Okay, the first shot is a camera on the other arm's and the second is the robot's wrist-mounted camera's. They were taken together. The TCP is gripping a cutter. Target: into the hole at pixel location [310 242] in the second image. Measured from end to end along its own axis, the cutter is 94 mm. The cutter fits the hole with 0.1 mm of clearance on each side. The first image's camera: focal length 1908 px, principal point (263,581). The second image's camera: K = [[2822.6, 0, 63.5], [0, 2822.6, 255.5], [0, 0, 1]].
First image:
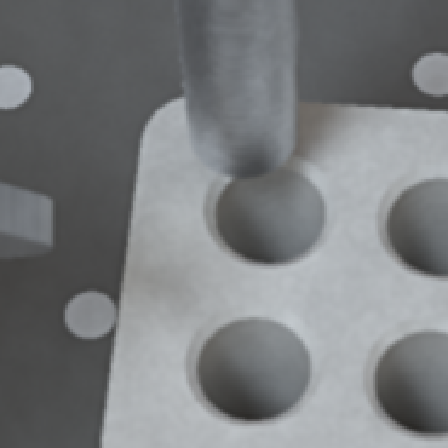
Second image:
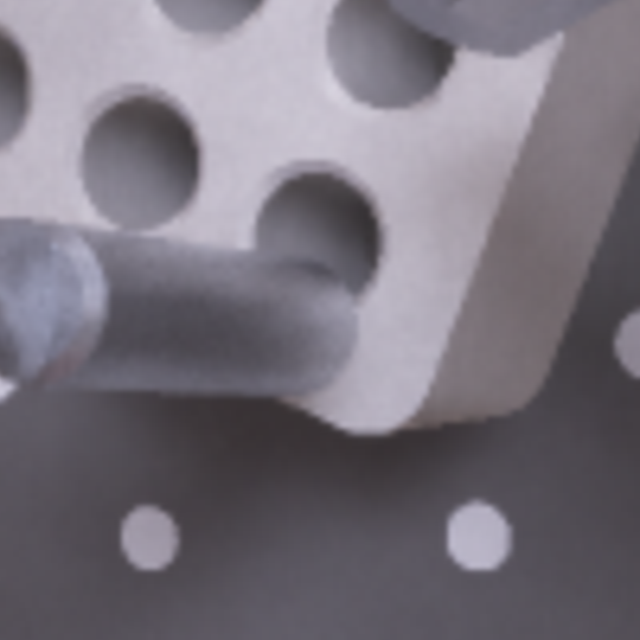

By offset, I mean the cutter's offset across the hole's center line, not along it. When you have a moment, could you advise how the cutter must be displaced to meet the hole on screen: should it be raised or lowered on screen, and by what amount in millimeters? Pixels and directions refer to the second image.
Raised, 7 mm
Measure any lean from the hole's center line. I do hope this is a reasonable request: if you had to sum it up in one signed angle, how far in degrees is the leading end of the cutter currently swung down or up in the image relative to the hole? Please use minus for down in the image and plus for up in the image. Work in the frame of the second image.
-3°
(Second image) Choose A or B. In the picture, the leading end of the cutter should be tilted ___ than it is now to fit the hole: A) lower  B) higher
B
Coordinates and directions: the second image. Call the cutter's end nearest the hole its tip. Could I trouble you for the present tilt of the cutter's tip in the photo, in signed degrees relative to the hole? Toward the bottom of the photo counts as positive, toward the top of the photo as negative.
+3°
